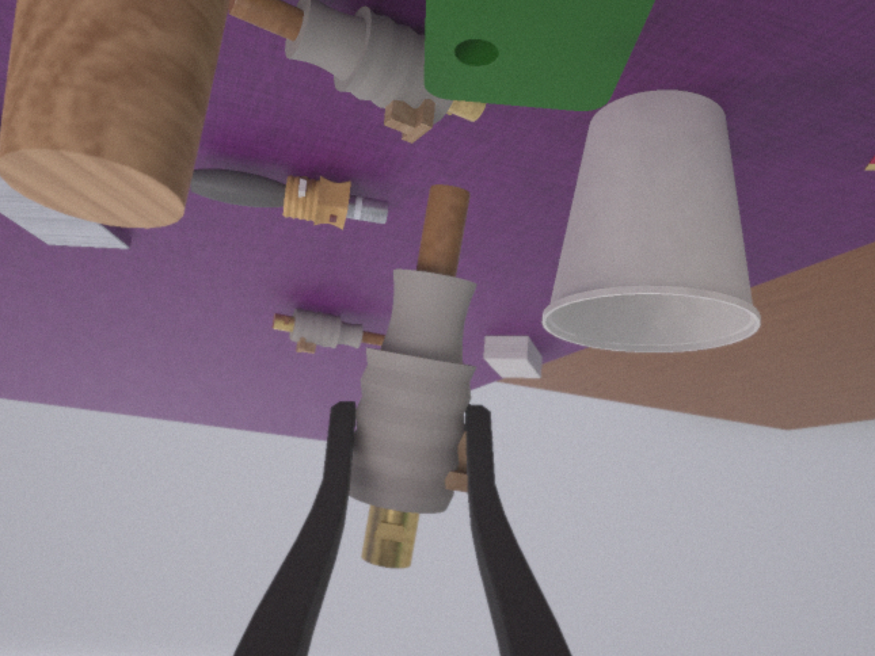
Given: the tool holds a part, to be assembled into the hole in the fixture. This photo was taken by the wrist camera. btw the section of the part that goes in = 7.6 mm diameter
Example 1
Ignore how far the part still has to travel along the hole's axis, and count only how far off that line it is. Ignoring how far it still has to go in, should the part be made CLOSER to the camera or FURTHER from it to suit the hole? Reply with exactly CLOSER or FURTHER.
CLOSER
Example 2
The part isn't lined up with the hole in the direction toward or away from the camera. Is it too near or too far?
Too far
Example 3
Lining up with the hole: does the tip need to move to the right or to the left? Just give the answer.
right
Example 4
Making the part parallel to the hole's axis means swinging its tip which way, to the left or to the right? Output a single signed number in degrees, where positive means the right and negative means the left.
-5
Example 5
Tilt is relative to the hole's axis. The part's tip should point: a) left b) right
a
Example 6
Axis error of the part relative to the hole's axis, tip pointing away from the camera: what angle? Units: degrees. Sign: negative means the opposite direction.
-14
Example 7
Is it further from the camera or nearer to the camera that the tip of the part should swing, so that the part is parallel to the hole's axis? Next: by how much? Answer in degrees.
14 degrees further
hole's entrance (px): (476, 53)
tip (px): (450, 189)
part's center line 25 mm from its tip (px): (427, 324)
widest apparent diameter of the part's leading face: 41 px
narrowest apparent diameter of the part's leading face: 8 px
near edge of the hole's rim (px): (477, 39)
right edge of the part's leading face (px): (470, 193)
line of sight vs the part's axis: 78 degrees
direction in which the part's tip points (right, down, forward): [0.17, -0.98, -0.08]
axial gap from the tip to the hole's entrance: 24.8 mm
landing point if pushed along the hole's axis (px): (461, 67)
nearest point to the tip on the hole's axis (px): (465, 179)
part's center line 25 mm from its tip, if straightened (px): (438, 320)
